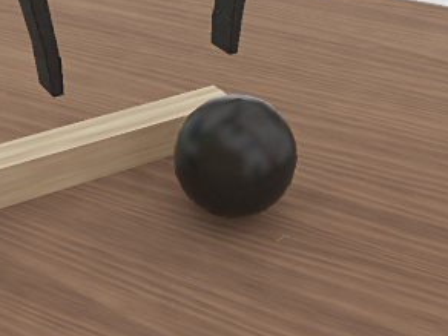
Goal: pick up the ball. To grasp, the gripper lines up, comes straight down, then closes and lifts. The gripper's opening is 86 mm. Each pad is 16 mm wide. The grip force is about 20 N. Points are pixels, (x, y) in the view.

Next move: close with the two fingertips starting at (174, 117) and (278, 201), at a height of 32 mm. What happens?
It's held firmly, and lifts cleanly.
